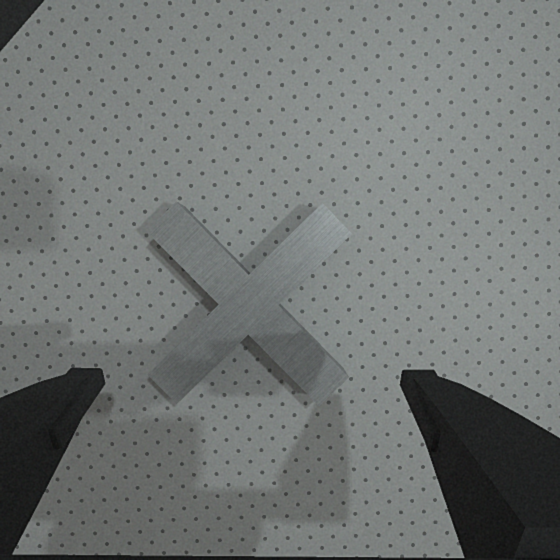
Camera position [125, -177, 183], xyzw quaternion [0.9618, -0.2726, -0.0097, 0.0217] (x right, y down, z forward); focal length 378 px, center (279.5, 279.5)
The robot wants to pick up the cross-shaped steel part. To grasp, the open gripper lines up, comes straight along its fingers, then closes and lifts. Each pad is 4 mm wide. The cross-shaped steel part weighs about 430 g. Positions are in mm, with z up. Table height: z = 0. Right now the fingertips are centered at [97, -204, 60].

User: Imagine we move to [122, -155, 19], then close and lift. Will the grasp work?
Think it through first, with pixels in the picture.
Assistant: Open fingertips: [136, 222] and [364, 223]
Their height above the table: 19 mm
Way in: clear.
Between the pads: nothing. They close 4 mm short of it.
Answer: No.

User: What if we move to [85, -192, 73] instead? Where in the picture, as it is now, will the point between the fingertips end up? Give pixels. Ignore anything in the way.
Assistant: [192, 378]

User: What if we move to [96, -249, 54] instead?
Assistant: [319, 481]
